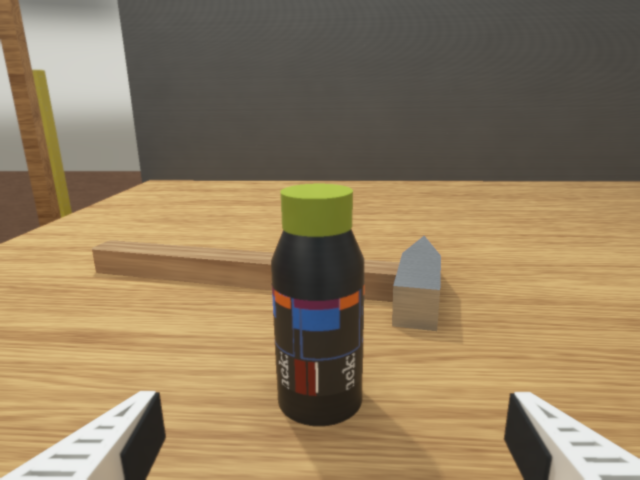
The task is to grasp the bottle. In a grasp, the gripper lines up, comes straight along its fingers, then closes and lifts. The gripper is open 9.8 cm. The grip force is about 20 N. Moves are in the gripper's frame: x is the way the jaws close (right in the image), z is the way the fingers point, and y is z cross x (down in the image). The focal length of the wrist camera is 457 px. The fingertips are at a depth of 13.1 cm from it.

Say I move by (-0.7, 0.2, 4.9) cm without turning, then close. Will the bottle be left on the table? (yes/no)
yes

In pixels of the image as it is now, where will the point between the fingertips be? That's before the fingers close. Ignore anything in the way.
(315, 333)

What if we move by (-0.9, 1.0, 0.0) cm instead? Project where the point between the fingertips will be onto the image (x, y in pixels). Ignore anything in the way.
(301, 443)

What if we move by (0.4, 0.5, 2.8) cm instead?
(344, 374)

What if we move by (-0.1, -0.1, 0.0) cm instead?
(330, 413)

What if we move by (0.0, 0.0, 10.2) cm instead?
(332, 277)
